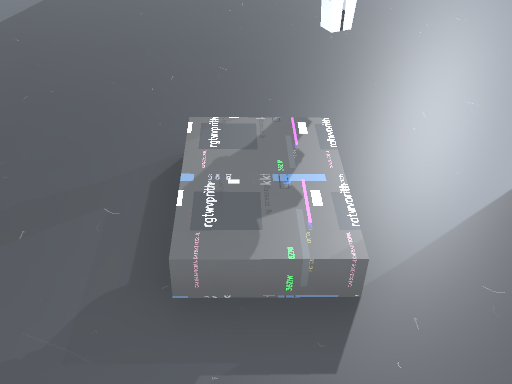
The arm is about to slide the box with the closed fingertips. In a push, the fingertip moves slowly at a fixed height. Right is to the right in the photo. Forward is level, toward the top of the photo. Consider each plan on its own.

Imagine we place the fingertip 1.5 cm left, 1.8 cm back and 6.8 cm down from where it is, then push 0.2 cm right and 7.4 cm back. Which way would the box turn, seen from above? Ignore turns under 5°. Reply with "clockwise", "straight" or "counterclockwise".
clockwise

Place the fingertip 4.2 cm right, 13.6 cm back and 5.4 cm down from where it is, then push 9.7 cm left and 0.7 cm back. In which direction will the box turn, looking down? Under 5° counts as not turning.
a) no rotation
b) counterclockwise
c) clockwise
a

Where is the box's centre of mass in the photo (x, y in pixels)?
(262, 193)

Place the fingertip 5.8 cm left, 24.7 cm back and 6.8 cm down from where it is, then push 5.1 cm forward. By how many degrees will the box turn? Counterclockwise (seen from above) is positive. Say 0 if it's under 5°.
0

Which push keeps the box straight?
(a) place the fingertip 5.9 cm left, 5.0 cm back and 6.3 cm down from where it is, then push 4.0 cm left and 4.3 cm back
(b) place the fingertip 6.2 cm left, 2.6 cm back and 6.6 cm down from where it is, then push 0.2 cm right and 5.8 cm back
(b)

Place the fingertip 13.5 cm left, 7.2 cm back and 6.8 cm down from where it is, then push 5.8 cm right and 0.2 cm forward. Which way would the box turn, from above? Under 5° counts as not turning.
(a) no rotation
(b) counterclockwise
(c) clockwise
c

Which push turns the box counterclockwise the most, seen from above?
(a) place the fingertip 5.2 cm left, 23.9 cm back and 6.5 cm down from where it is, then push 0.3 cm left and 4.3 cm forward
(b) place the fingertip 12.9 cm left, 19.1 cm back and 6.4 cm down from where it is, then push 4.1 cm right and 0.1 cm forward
(b)

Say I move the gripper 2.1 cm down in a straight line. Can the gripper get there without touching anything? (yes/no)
yes

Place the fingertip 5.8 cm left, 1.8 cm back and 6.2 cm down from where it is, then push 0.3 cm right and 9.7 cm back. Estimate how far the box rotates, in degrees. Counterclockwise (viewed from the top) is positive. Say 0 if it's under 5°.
0

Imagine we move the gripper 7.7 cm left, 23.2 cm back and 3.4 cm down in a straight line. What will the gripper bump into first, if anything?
Nothing
